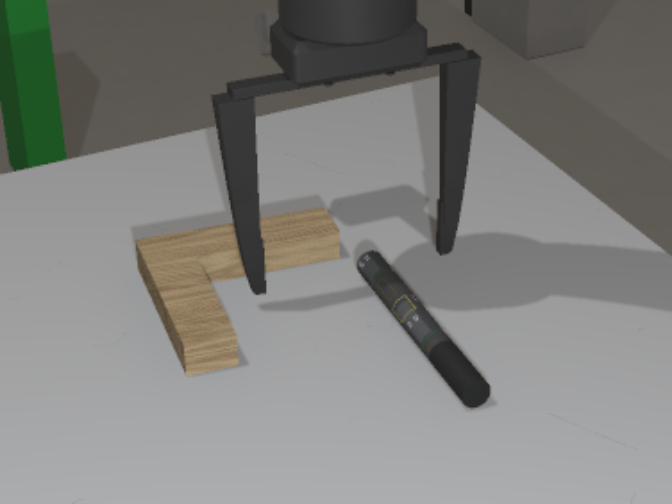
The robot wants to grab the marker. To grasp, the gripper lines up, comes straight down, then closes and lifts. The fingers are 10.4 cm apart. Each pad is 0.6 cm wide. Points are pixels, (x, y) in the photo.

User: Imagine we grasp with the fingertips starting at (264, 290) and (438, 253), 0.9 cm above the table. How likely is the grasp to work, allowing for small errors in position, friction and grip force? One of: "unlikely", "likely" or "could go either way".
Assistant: could go either way
